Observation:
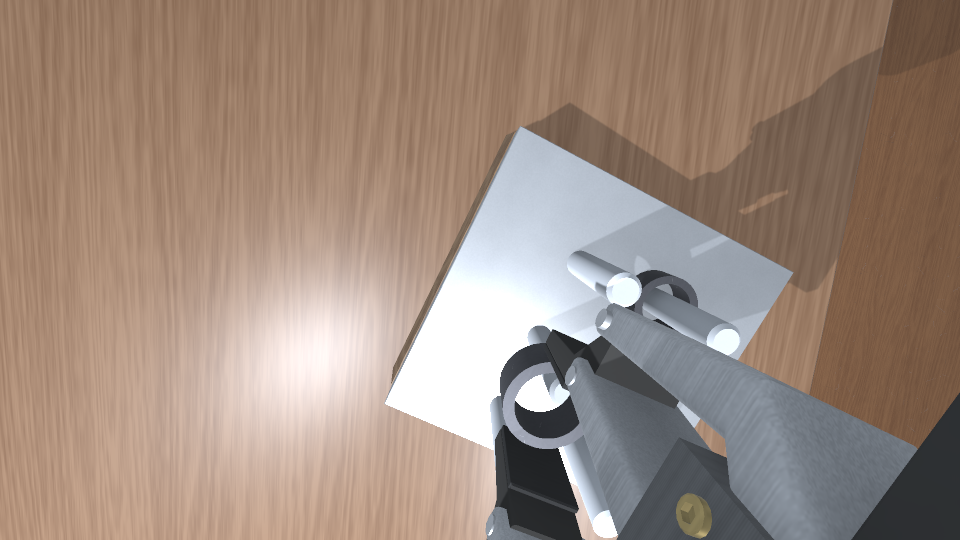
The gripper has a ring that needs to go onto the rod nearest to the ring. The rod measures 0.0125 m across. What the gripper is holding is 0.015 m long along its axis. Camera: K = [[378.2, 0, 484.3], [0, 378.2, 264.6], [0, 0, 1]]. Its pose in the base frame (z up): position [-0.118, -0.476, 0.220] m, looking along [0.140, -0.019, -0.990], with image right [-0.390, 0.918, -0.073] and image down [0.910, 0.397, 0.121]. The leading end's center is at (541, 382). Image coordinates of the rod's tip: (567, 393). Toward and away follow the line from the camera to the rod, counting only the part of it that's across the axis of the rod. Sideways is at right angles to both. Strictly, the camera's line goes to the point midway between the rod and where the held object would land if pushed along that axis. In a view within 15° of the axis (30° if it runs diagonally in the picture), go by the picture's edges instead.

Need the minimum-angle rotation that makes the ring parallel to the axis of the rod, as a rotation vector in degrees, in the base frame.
[0, -1, 0]

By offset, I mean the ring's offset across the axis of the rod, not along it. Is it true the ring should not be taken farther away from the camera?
No

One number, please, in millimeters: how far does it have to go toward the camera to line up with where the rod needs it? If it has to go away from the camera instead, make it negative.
-8 mm

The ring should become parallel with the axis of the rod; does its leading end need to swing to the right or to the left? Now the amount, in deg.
0°

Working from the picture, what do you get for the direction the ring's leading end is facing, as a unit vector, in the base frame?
[-0.02, -0.12, -0.99]

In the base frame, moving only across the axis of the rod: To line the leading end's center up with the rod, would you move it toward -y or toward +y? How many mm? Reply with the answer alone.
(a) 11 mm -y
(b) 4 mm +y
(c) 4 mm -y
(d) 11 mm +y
d
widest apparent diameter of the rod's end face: 26 px
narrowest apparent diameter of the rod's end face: 24 px
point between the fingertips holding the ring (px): (550, 398)
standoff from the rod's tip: 1 mm
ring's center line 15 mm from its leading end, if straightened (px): (550, 405)
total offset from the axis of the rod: 11 mm
